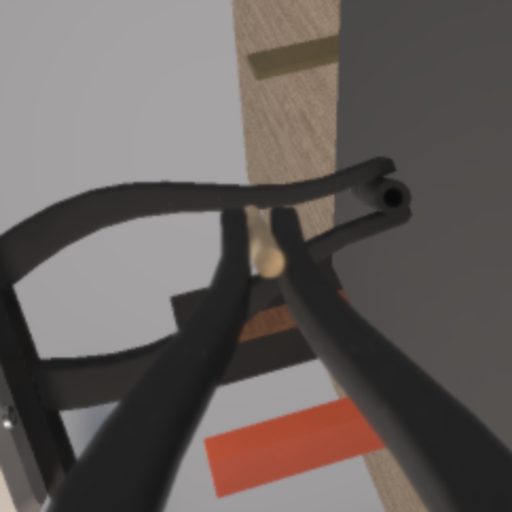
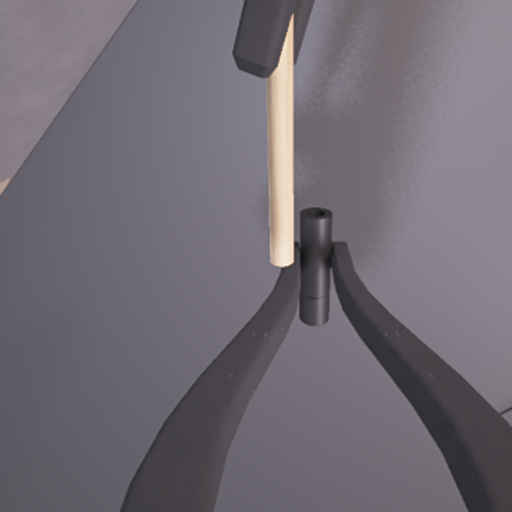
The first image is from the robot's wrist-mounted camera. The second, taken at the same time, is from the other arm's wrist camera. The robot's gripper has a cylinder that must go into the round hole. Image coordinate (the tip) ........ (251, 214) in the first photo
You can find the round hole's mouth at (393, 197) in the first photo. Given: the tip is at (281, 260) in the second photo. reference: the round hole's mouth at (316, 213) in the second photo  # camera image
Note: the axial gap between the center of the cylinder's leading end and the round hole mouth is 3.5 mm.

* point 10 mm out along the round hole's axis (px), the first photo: (404, 201)
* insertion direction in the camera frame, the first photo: [0.00, -0.01, 1.00]
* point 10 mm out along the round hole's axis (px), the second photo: (316, 175)
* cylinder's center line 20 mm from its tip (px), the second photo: (280, 154)
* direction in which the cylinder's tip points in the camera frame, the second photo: [0.01, 0.93, 0.37]
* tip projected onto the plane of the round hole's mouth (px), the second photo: (282, 277)
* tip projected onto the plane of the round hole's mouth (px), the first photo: (250, 213)
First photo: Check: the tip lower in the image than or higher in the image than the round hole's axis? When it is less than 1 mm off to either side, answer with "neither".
lower
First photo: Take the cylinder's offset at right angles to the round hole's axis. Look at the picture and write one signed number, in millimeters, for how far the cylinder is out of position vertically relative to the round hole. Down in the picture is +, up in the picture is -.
+4 mm
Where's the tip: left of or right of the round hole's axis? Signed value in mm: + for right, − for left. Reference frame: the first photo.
-33
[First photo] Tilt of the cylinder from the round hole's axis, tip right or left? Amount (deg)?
0 deg
